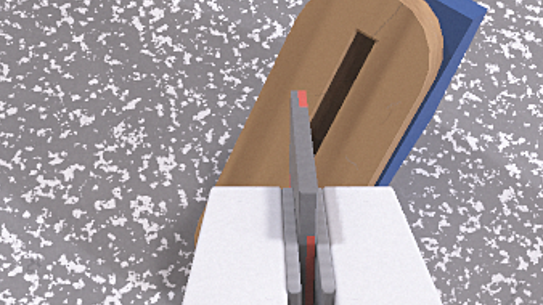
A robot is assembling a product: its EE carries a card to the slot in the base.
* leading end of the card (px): [296, 168]
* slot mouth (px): [333, 97]
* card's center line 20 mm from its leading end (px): [301, 234]
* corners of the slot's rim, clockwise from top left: [356, 31], [375, 41], [312, 160], [295, 150]
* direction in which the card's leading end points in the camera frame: [0.00, -0.48, 0.88]
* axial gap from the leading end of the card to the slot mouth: 41.6 mm
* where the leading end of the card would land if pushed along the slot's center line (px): [363, 114]
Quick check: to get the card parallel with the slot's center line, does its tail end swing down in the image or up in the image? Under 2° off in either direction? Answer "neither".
up
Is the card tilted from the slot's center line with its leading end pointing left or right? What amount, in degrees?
19° left
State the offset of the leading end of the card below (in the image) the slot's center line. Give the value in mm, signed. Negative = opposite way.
2.7
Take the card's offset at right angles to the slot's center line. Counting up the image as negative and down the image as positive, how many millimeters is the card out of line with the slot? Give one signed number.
+2.7 mm
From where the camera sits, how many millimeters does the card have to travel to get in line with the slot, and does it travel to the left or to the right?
5.9 mm, to the left
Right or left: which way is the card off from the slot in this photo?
It's off to the right.
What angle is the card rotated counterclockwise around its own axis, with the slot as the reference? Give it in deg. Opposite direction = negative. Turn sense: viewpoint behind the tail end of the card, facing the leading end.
24
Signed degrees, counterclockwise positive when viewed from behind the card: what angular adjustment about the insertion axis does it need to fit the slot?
-24
